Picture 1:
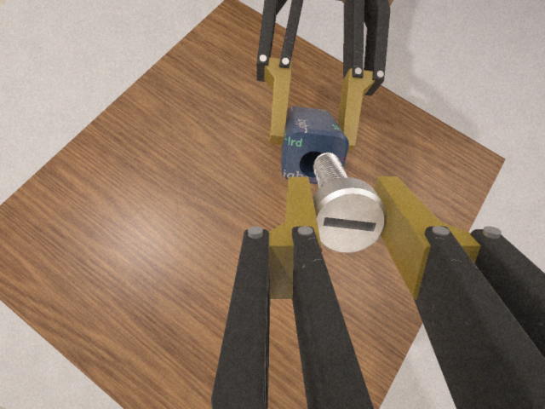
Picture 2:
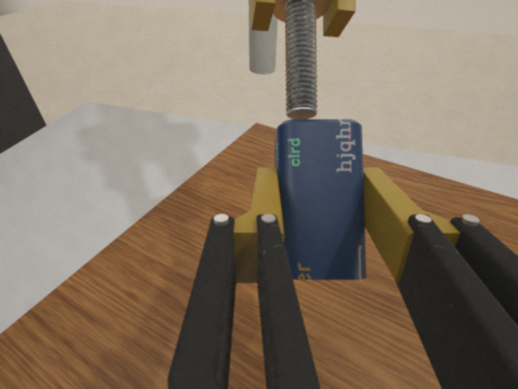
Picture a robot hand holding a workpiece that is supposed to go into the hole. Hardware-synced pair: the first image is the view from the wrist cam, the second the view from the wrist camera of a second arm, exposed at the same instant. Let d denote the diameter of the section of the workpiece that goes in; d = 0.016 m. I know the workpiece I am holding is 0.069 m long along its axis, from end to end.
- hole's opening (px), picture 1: (313, 164)
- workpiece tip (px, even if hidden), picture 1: (326, 165)
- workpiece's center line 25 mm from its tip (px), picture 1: (333, 181)
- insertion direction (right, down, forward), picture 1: [0.02, -0.46, 0.89]
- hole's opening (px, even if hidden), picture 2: (314, 131)
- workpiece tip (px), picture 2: (301, 114)
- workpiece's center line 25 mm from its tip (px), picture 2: (301, 66)
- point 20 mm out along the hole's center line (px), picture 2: (313, 93)
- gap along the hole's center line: 7.4 mm
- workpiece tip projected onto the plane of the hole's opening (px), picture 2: (301, 129)
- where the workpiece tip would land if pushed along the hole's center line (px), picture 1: (325, 160)

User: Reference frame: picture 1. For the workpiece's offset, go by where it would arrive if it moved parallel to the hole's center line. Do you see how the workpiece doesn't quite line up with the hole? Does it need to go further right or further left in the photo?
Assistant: It needs to go further left.

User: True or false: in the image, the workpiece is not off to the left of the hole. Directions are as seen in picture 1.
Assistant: True
